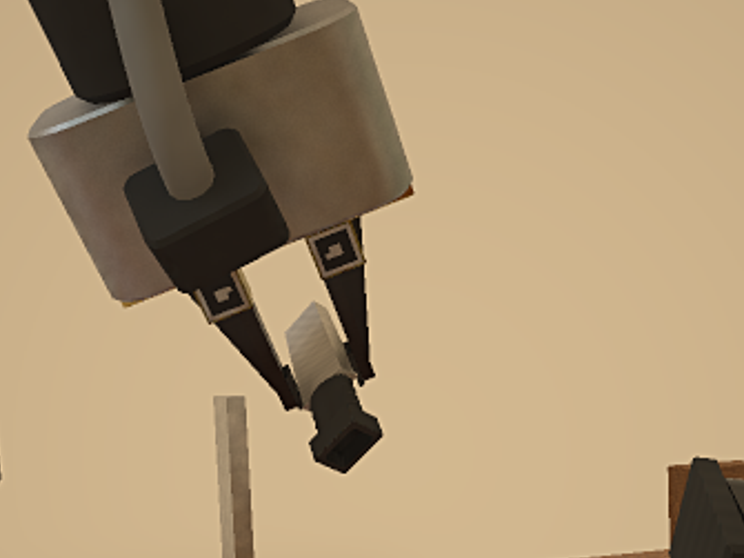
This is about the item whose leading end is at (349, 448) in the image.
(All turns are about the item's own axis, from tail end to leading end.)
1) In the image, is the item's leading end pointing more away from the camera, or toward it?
Toward

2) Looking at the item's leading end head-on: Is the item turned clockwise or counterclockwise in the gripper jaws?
Counterclockwise

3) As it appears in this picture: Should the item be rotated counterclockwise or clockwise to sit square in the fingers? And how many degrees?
32° clockwise
